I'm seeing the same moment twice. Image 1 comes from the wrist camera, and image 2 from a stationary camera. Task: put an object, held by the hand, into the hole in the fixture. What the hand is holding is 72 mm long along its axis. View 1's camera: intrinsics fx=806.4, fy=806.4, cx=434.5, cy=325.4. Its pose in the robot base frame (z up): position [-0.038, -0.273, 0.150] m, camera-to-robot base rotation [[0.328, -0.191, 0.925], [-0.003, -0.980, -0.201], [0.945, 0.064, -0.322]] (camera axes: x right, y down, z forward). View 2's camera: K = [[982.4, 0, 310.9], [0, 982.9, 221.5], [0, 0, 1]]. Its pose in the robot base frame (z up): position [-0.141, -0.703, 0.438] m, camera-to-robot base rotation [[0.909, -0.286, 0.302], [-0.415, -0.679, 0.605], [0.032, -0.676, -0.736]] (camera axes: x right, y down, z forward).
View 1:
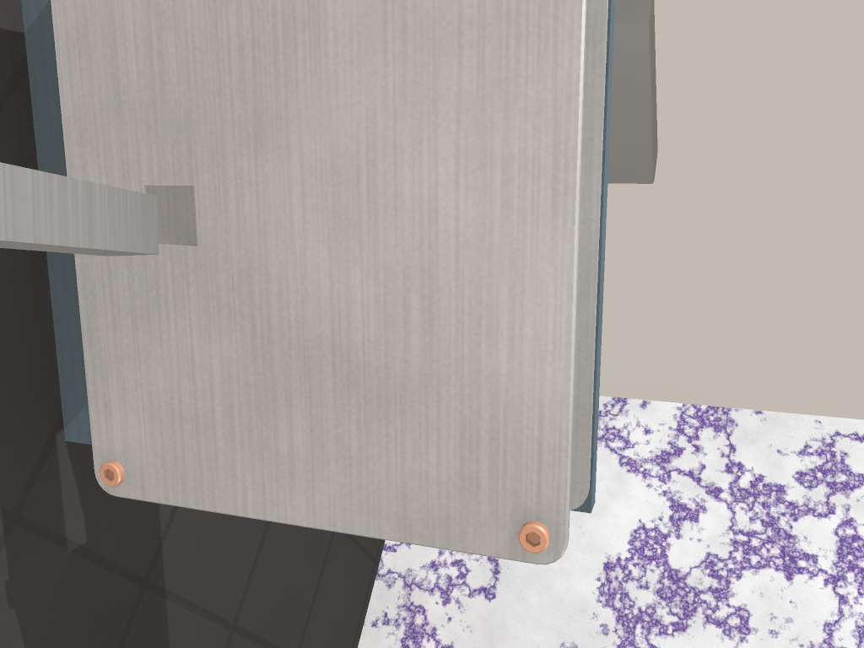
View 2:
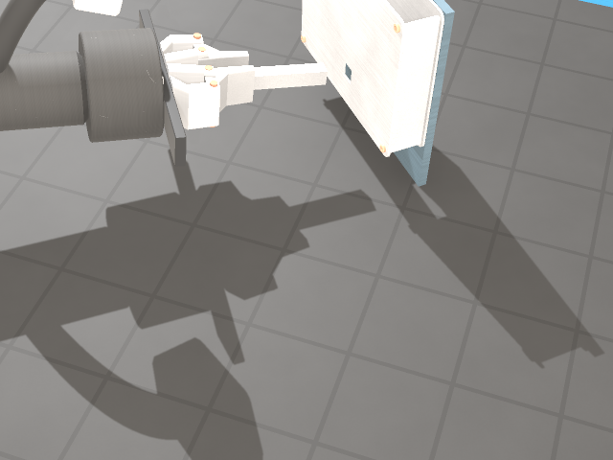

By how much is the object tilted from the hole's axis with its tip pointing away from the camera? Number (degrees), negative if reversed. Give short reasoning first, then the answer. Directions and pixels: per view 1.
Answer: If it were straight, the object would be seen about 40° from end-on
It's seen about 34° from end-on
Its tail end leans 40 - 34 = 6° closer to the camera, so its tip points farther from the camera
So: 6

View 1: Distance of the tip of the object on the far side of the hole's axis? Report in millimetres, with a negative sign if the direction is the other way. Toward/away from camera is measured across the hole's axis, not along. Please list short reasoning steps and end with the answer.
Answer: View 1: tip at x=132, y=226, hole at x=170, y=215
View 2: tip at x=324, y=73, hole at x=347, y=72
Let g be the gap along the axis, d the offset away from view 1's camera, and s the offset downward in view 1
s ≈ 1.2 mm
In view 1 it looks 6.3 mm out along the axis: 0.61 g + 0.8 d = 6.3
In view 2 it looks 13.5 mm out along the axis: 0.93 g + 0.22 d - 0.3 s = 13.5
Solving: g = 15.9 mm, d = -4.3 mm
So: -4.3

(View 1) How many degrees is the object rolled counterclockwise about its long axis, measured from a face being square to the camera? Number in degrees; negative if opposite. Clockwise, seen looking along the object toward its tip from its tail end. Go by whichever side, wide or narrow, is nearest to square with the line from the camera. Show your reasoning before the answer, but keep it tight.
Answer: Across its tip, its midline runs from x=131, y=197 to x=133, y=255
Square to the camera, that would run from x=135, y=197 to x=128, y=255
So it's rolled about 9° counterclockwise
So: 9

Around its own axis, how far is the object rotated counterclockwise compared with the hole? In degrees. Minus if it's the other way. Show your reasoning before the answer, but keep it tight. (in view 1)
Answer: Across its tip, its midline runs from x=131, y=197 to x=133, y=255
Matched to the hole, that would run from x=132, y=197 to x=131, y=255
So it's rolled about 4° counterclockwise
So: 4
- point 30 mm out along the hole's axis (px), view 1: x=44, y=228
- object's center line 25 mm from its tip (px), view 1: x=21, y=210
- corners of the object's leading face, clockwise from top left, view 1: x=105, y=198, x=157, y=196, x=158, y=254, x=107, y=256
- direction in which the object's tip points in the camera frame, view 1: [0.23, -0.03, 0.97]
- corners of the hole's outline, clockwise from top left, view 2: x=343, y=60, x=351, y=70, x=350, y=84, x=342, y=74
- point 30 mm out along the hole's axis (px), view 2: x=302, y=84
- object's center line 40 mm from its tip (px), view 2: x=260, y=78
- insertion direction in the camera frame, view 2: [0.91, -0.29, 0.30]
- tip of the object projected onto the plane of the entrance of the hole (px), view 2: x=348, y=67
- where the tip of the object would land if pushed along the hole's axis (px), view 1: x=191, y=219

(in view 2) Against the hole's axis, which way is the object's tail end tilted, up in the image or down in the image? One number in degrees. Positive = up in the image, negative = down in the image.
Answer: 10

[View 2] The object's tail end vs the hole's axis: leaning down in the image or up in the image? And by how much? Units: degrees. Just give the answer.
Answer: up, 10°
